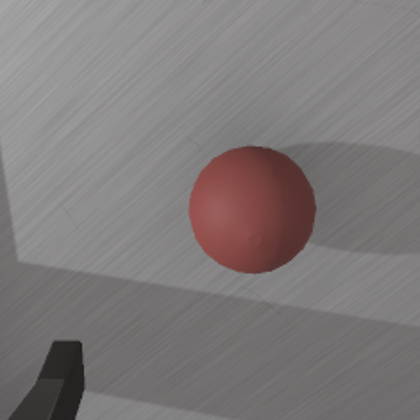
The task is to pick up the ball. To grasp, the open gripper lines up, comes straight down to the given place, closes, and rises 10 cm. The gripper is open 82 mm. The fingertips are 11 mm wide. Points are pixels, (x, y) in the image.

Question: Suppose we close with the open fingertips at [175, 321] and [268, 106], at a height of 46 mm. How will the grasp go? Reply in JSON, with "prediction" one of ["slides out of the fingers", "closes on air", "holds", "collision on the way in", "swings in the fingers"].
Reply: {"prediction": "closes on air"}
